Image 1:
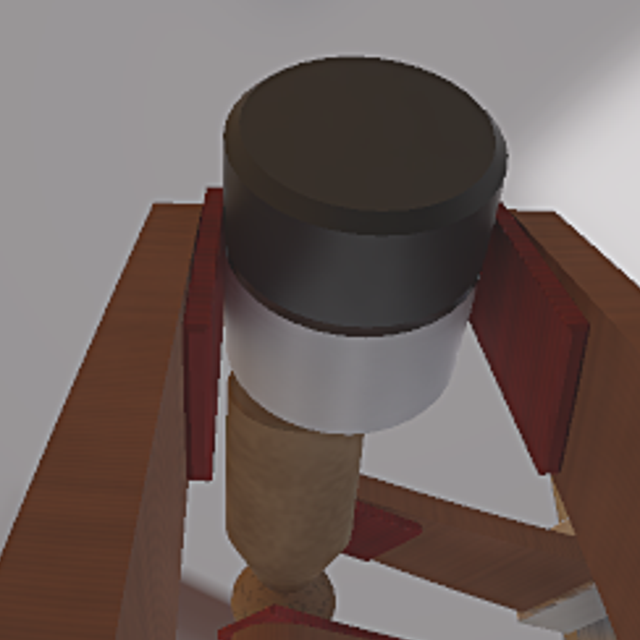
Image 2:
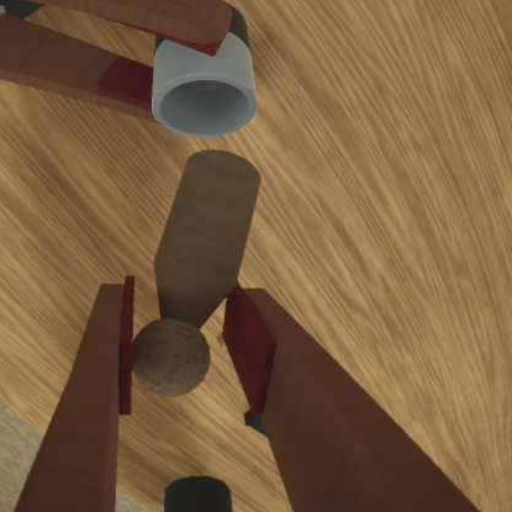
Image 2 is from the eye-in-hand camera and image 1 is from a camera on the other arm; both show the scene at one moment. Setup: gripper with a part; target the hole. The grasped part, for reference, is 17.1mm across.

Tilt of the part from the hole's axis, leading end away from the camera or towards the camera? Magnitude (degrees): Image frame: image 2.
away, 3°
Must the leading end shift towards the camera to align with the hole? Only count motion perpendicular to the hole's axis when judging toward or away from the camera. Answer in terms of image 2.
yes
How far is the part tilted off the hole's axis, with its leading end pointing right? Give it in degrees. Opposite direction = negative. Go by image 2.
+16
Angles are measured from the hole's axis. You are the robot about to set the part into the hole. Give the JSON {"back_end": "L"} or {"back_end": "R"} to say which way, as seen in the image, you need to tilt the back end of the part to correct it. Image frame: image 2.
{"back_end": "R"}
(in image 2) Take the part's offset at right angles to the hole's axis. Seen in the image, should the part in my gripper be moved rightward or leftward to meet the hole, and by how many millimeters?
Leftward, 3.7 mm
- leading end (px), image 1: (298, 383)
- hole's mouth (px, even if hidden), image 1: (341, 341)
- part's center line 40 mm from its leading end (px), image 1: (283, 592)
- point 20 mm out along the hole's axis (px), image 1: (328, 443)
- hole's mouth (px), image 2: (204, 109)
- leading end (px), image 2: (223, 171)
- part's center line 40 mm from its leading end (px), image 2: (173, 347)
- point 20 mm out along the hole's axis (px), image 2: (206, 185)
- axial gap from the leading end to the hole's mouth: 14.0 mm
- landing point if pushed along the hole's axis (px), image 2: (221, 121)
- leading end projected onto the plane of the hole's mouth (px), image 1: (304, 306)
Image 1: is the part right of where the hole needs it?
no
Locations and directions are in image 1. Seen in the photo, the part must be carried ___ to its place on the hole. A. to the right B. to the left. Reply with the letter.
A
